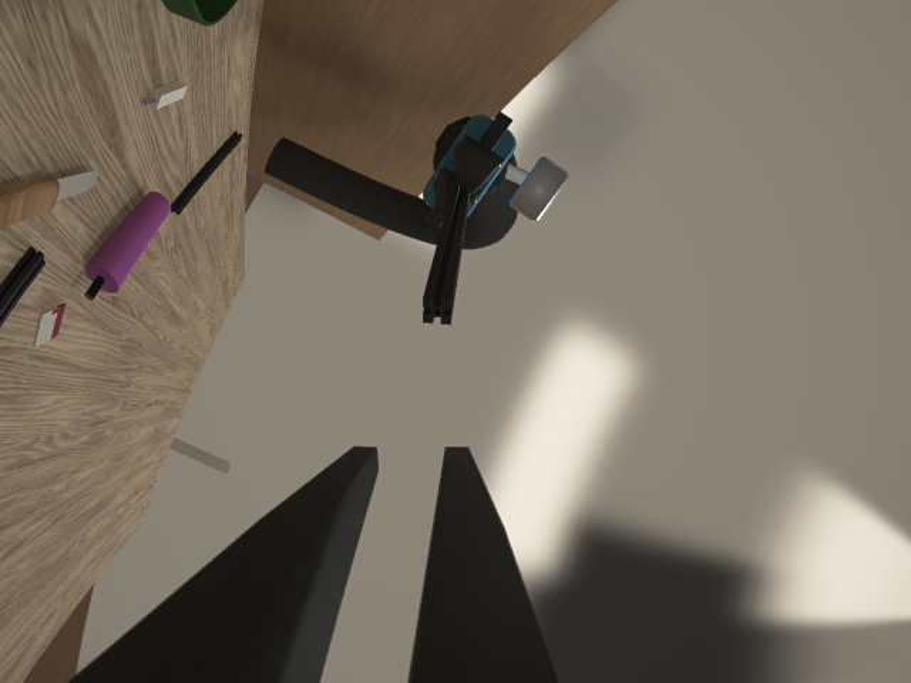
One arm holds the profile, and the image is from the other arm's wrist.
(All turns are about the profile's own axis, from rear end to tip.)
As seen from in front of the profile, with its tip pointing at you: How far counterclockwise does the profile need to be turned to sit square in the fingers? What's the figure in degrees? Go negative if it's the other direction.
-30.3
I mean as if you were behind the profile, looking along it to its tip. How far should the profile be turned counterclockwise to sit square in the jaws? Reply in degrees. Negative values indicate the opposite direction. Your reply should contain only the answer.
30.3
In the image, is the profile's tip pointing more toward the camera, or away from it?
Toward
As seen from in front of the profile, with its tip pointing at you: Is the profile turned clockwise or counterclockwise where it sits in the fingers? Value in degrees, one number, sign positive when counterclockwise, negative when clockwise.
30.3
